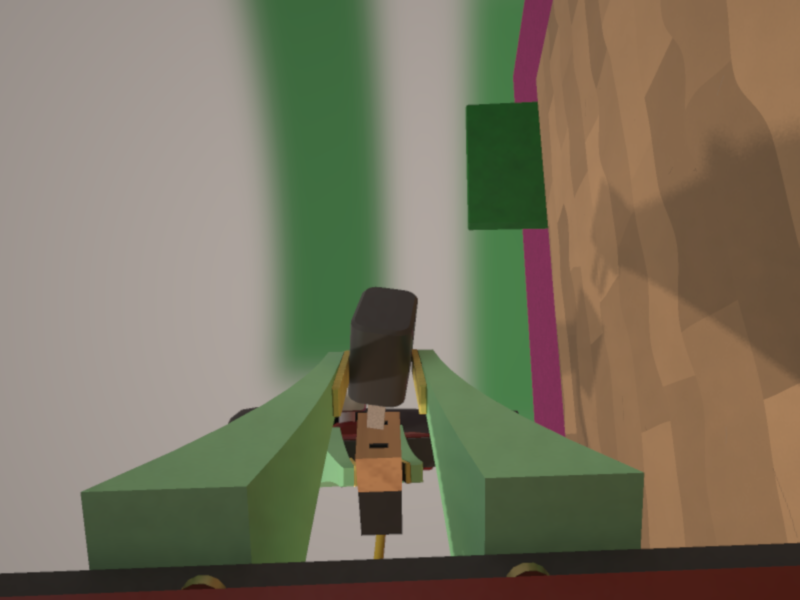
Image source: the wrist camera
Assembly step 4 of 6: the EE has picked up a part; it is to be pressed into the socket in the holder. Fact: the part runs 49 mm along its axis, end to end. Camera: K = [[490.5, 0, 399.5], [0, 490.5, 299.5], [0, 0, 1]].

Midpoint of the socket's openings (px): [378, 434]
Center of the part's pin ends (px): [377, 416]
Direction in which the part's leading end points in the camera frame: [-0.08, 0.87, 0.48]
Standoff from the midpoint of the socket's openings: 11.1 mm
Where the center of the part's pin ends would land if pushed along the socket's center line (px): [378, 437]
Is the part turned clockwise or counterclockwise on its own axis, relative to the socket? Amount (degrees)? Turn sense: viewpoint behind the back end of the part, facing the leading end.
9° clockwise
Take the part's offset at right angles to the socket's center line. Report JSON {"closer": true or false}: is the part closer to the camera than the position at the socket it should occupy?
{"closer": true}
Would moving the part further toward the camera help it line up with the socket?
No
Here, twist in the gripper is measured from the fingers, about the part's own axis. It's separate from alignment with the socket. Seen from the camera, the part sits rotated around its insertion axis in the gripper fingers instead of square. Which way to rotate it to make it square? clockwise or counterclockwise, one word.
counterclockwise
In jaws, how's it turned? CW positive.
+9°
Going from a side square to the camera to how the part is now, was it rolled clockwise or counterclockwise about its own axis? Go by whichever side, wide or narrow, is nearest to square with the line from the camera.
Clockwise
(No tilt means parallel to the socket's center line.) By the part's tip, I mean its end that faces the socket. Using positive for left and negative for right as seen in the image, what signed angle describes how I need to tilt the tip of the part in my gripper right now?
-5°
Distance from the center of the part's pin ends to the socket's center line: 1.9 mm
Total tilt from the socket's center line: 5°
